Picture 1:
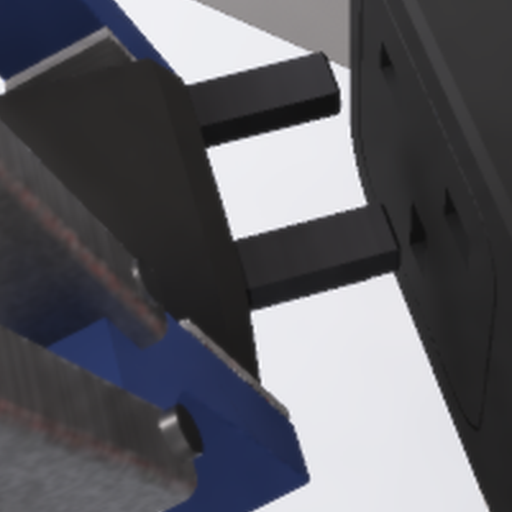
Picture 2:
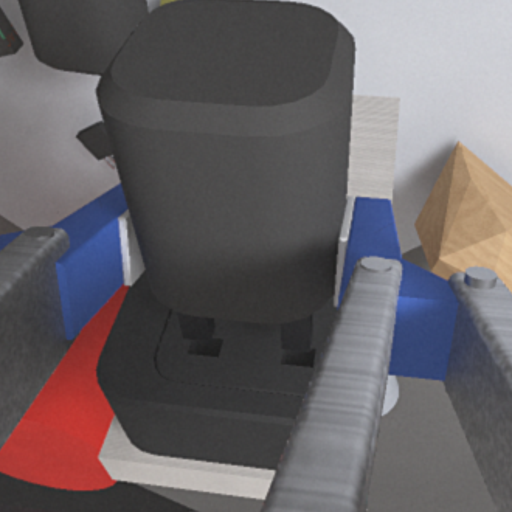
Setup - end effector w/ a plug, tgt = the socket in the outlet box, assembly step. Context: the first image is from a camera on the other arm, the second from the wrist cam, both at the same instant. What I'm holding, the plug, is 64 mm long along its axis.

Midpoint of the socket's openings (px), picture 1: [419, 201]
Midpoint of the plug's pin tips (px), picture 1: [365, 207]
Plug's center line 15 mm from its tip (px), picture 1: [236, 241]
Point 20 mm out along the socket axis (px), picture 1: [250, 244]
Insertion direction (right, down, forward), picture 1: [0.95, -0.23, 0.20]
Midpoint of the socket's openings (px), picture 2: [259, 318]
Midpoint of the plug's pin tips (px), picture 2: [256, 306]
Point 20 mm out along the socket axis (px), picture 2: [251, 263]
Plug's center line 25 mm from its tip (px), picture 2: [248, 227]
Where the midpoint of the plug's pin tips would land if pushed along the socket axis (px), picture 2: [258, 323]
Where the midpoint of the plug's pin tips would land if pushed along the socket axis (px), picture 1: [420, 193]
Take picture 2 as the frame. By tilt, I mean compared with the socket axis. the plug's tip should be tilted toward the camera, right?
no
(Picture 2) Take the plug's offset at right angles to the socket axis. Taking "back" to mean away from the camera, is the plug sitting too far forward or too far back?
too far forward
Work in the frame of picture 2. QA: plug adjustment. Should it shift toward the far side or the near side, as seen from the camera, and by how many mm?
Far side, 1.4 mm
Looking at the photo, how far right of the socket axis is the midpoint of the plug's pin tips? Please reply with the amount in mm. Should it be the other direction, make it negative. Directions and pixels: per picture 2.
-0.4
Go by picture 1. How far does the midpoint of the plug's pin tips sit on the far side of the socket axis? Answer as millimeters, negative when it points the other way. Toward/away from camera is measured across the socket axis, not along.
-1.2
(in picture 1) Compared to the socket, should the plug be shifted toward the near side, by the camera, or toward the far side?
Toward the far side, 1.2 mm.
